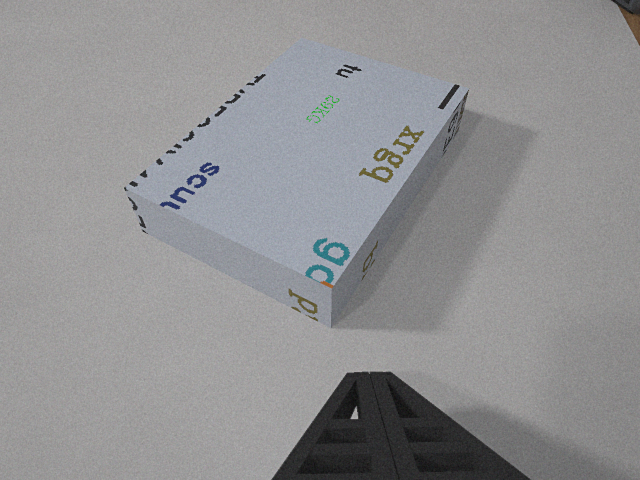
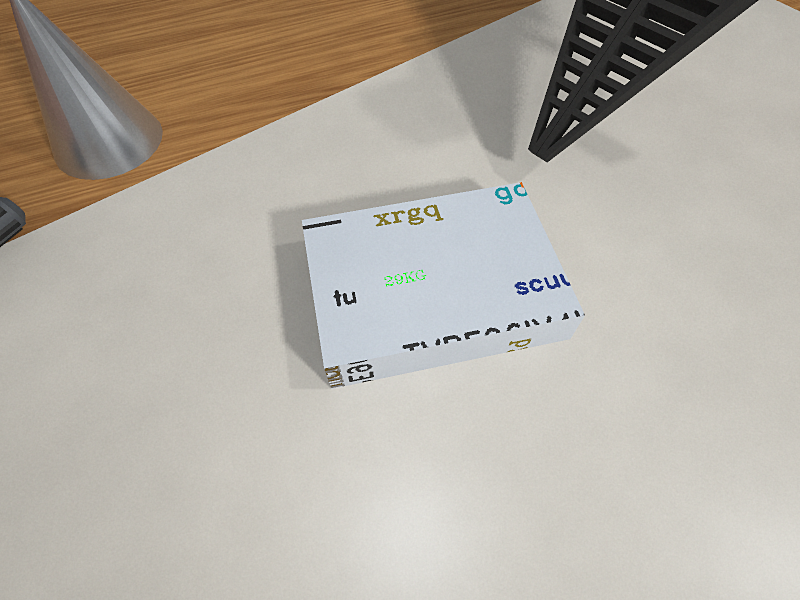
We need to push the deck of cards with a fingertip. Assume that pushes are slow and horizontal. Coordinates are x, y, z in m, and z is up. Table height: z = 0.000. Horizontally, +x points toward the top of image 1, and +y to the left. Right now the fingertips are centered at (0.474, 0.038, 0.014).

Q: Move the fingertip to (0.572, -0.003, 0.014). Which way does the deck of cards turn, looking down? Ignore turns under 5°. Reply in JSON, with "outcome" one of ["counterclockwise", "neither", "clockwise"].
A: {"outcome": "neither"}
